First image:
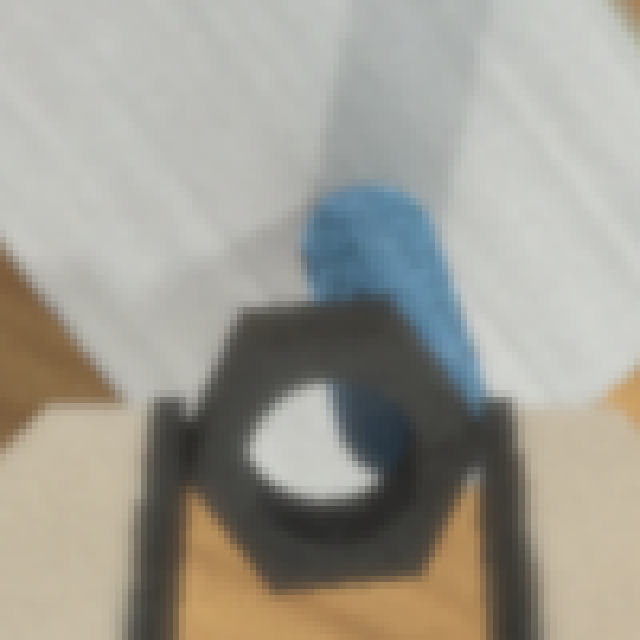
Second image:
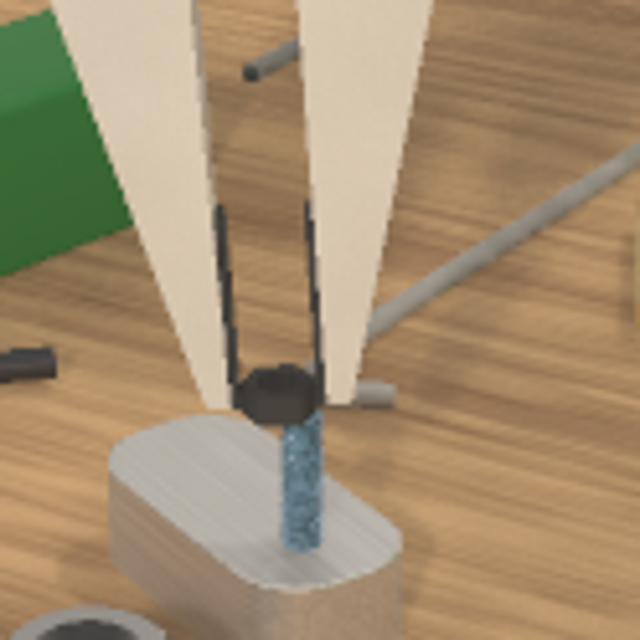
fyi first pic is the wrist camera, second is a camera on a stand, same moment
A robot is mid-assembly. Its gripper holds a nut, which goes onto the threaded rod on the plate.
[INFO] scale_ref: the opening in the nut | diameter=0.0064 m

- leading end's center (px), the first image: x=326, y=418
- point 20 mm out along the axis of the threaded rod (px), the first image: x=466, y=617
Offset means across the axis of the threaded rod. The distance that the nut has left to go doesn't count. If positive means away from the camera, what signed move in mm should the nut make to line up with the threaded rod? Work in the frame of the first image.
+0.8 mm
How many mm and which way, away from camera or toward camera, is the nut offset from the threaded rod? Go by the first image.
0.8 mm toward the camera.
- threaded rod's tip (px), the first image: x=413, y=416
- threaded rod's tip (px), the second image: x=302, y=413
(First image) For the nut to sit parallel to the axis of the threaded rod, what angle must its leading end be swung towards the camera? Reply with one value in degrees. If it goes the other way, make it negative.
0
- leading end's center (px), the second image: x=279, y=412
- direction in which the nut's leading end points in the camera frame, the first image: [-0.07, -0.35, 0.93]
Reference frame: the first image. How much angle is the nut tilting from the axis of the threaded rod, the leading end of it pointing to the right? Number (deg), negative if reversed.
0
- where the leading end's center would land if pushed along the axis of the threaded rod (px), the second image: x=279, y=413
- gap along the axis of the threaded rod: 0.2 mm
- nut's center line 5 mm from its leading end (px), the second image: x=279, y=381
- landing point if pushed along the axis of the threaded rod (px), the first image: x=325, y=417
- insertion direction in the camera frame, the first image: [-0.07, -0.35, 0.93]
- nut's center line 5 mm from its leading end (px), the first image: x=335, y=464
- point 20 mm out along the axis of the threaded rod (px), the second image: x=303, y=286
